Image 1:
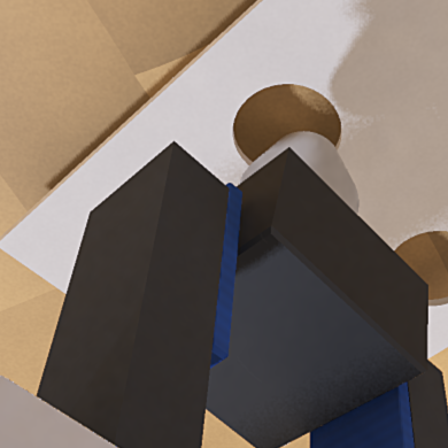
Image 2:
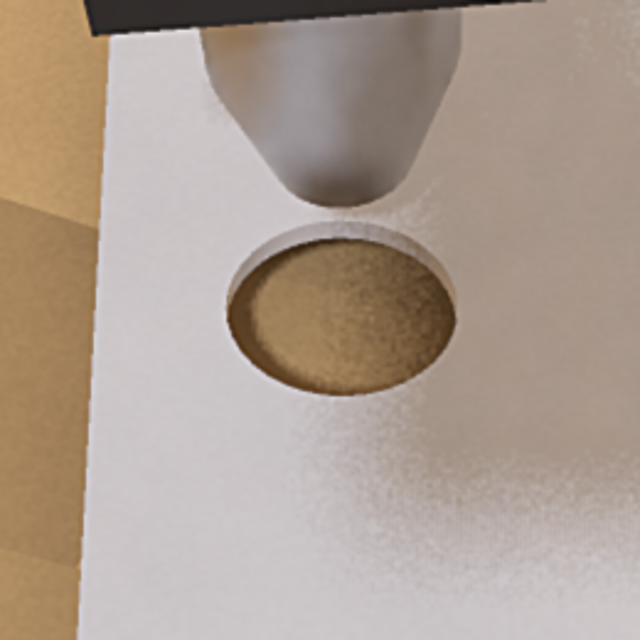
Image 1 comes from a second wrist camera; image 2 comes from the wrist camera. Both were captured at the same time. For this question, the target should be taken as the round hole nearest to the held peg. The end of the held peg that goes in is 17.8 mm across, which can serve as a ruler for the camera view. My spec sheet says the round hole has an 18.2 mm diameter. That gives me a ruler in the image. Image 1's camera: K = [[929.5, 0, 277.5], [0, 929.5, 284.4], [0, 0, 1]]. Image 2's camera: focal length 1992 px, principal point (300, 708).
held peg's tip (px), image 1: (305, 161)
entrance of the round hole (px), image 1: (287, 133)
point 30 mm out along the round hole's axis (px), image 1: (287, 243)
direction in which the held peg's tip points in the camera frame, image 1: [0.13, -0.64, 0.76]
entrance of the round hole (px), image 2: (341, 305)
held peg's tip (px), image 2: (343, 150)
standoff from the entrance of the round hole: 0.0126 m
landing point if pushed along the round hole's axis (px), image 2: (341, 270)
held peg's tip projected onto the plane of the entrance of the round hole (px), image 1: (304, 119)

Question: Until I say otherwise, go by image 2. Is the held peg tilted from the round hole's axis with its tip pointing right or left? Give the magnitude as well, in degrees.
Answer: right, 5 degrees

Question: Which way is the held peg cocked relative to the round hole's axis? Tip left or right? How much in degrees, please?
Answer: right, 5 degrees

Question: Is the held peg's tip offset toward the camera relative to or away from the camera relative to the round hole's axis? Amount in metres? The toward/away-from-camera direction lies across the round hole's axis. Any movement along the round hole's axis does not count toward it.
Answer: away, 0.0038 m

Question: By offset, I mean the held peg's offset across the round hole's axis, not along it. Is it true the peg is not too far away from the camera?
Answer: No

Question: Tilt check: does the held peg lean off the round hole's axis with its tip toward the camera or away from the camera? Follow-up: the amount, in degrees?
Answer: away, 5 degrees

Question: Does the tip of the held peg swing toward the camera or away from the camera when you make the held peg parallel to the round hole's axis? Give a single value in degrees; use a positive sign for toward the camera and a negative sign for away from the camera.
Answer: 5

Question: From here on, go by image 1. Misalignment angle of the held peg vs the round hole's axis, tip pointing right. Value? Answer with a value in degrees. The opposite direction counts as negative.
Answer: 7

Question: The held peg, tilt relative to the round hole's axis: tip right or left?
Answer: right
